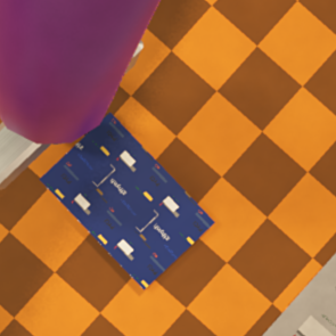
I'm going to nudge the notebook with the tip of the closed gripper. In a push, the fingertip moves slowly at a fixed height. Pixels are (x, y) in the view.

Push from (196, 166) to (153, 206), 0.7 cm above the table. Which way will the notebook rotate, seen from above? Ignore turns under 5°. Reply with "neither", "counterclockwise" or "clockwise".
clockwise
